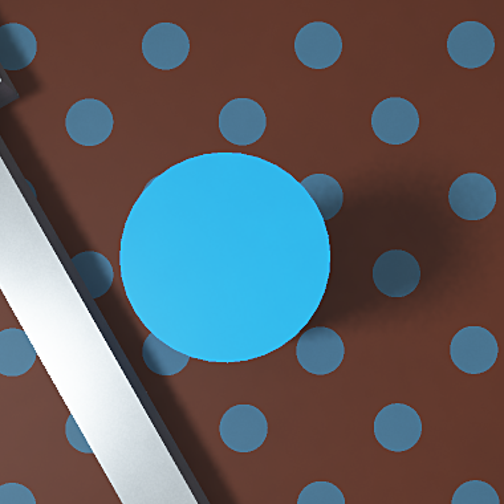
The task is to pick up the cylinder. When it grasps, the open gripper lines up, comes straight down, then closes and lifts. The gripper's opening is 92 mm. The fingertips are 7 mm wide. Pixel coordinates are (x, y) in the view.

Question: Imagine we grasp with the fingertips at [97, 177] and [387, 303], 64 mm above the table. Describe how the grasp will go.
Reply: It's held firmly, and lifts cleanly.
